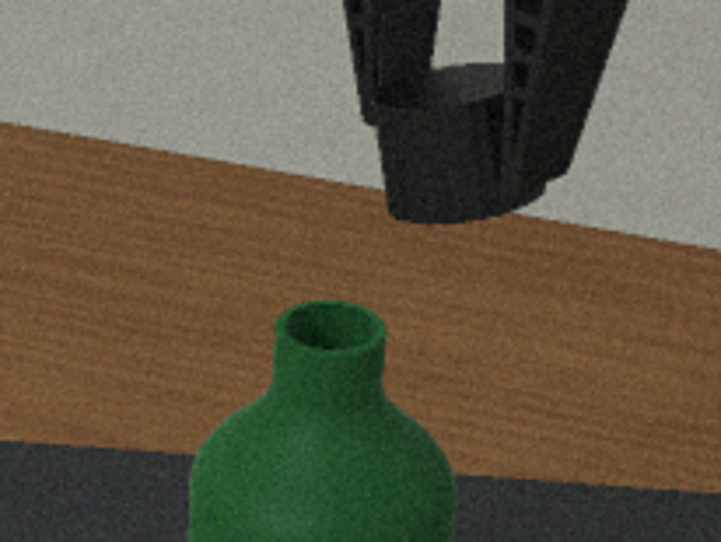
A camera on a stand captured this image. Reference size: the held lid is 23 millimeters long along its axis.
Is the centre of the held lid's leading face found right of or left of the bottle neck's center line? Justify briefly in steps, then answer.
Lower end at x=466, y=199, bottle neck at x=330, y=326
Gap along the axis ≈ 38.4 mm
Pushed straight on, it lands at x=452, y=372
Its miss has a component of 125.2 px right
Scale that way ≈ 5.12 px/mm
Offset = 125.2 / 5.12 = 24.5 mm
Answer: right
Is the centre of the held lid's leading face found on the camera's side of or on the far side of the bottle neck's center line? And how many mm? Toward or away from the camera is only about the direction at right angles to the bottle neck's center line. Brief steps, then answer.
Lower end at x=466, y=199, bottle neck at x=330, y=326
Gap along the axis ≈ 38.4 mm
Pushed straight on, it lands at x=452, y=372
Its miss has a component of 39.0 px towards the camera
Scale that way ≈ 2.57 px/mm
Offset = 39.0 / 2.57 = 15.2 mm
Answer: 15.2 mm to the camera's side
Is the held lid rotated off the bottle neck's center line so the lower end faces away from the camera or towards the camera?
towards
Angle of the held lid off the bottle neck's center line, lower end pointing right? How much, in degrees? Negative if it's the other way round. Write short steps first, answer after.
Lower end at x=466, y=199
20 mm back along its center line: x=452, y=98
If it were straight, that would be at x=474, y=104
The difference has a component of 22.2 px left
At about 5.48 px/mm, that's 22.2 / 5.48 = 4.1 mm
Its back end leans asin(4.1 / 20) = 12° that way, so its lower end points right
Answer: +12
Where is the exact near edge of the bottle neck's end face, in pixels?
x=327, y=353
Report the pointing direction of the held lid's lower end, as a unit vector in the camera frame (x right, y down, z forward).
[0.20, 0.93, 0.31]
